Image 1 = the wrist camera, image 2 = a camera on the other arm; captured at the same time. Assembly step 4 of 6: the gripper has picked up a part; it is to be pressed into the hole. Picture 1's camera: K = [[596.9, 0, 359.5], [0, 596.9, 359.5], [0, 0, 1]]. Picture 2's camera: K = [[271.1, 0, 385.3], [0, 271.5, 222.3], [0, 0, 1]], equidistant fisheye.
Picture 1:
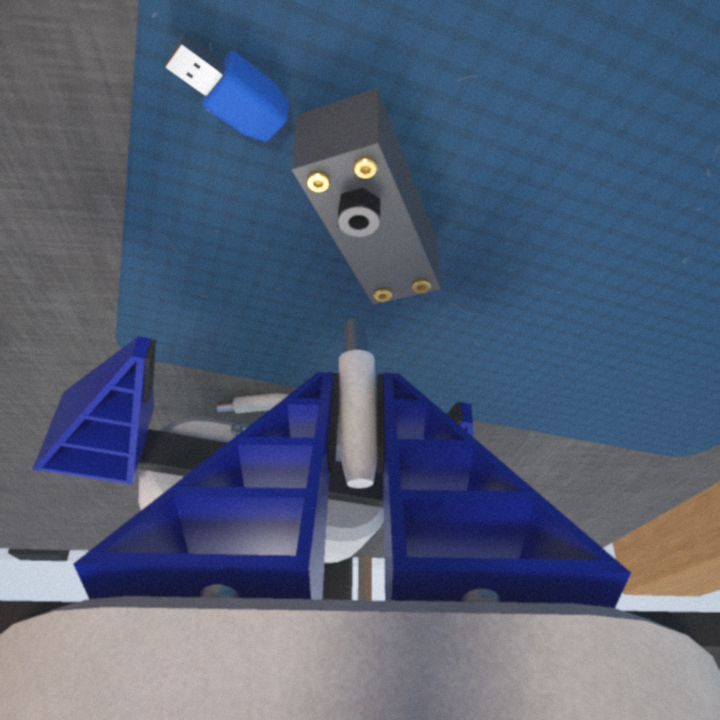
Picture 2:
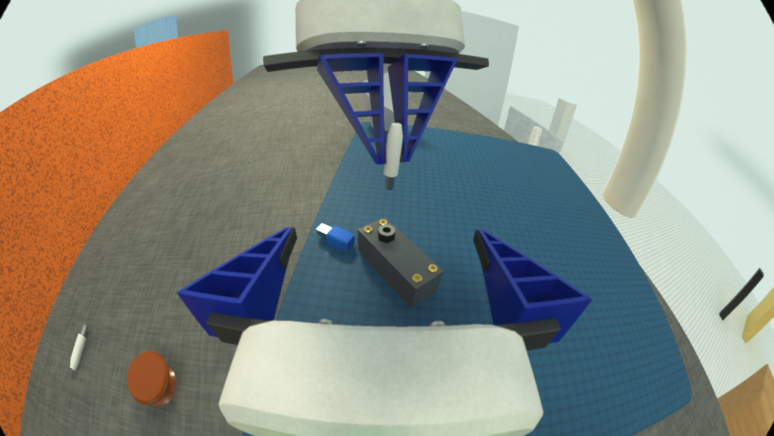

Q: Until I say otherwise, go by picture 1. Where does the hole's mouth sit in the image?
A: (358, 222)

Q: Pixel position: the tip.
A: (355, 321)

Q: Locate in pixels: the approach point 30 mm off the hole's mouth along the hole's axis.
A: (357, 308)

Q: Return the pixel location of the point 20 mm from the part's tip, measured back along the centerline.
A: (357, 392)

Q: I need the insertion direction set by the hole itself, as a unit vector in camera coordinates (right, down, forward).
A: [0.01, -0.86, 0.52]

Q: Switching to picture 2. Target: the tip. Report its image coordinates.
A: (388, 188)

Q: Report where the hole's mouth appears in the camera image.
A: (386, 229)

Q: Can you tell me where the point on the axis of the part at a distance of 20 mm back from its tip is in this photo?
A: (392, 160)

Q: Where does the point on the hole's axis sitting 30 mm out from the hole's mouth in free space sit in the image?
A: (389, 194)

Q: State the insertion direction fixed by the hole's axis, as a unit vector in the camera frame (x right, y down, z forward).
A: [-0.06, 0.75, 0.66]

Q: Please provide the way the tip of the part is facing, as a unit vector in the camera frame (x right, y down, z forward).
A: [-0.09, 0.75, 0.65]

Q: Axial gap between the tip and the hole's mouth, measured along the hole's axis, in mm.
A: 34.5 mm

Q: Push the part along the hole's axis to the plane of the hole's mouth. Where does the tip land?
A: (385, 229)

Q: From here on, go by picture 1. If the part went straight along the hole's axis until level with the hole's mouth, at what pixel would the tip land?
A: (356, 220)

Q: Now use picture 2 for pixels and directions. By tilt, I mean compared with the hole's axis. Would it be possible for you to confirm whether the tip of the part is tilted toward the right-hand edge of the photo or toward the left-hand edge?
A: It is tilted toward the left-hand edge.

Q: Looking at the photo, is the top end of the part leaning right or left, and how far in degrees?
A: Right, 2°
